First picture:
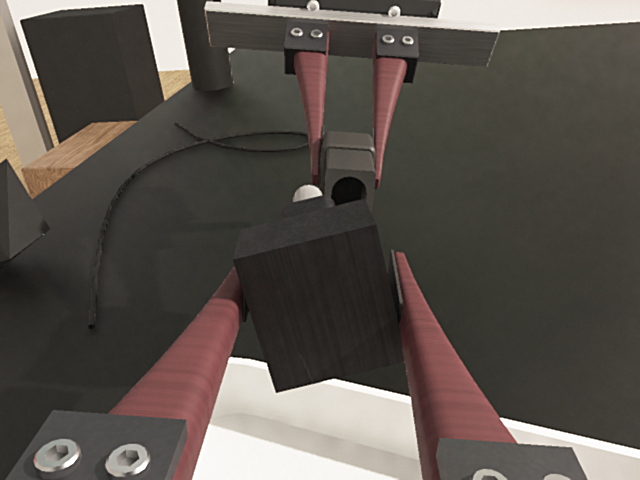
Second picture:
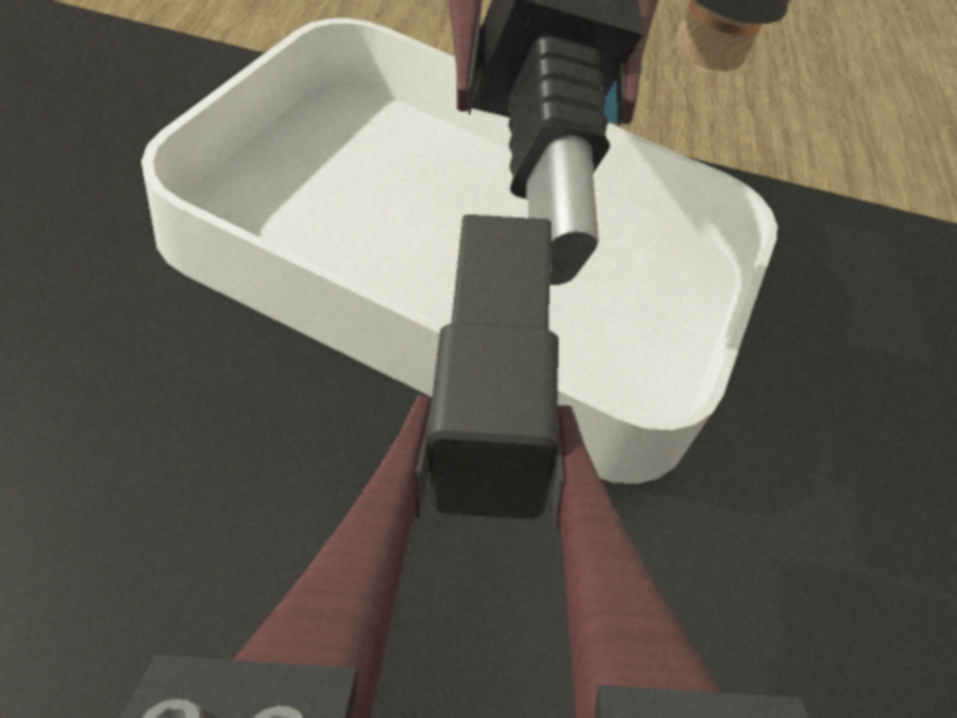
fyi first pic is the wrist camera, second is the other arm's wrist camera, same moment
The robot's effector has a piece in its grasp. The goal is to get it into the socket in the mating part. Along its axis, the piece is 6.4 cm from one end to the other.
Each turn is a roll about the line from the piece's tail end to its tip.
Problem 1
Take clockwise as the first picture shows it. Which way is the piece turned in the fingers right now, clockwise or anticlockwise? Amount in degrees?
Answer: anticlockwise, 17°

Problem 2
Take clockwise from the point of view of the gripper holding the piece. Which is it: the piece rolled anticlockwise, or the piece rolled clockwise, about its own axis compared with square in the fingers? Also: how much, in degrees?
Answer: anticlockwise, 17°

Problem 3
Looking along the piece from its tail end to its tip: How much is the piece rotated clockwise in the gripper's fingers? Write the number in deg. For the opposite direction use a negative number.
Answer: -17

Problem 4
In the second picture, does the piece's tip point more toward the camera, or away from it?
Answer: toward
